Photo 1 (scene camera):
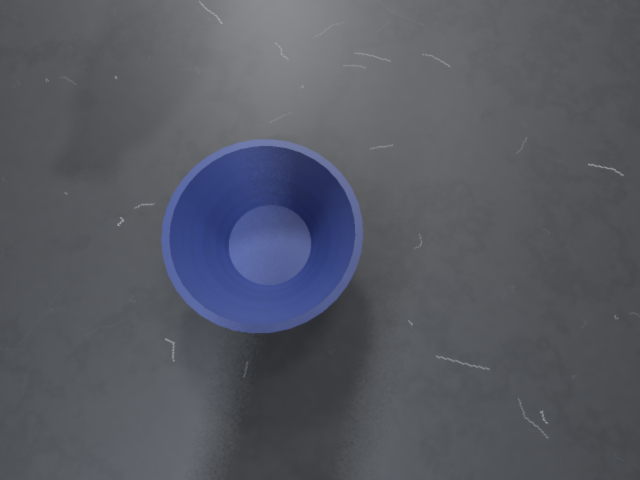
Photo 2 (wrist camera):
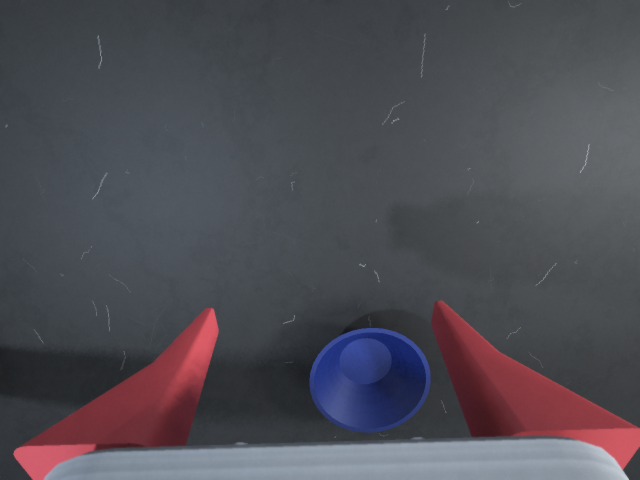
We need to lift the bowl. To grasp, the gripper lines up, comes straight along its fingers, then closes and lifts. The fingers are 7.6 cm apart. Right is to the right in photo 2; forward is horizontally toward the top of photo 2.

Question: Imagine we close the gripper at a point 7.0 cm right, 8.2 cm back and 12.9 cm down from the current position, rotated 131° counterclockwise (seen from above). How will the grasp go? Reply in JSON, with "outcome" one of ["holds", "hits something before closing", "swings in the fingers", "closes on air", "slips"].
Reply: {"outcome": "slips"}
